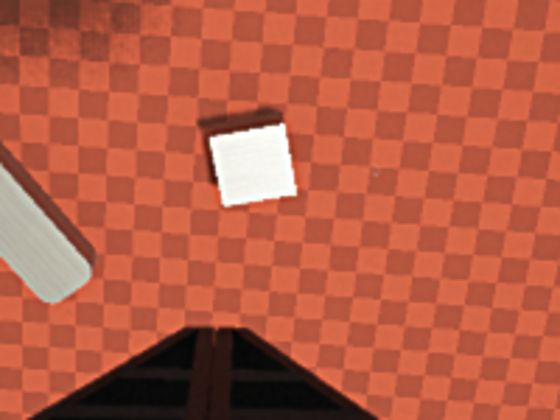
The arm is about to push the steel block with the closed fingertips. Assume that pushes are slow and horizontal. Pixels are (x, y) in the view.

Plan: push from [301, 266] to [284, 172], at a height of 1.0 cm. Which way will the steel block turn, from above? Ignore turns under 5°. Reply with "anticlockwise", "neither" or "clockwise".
anticlockwise
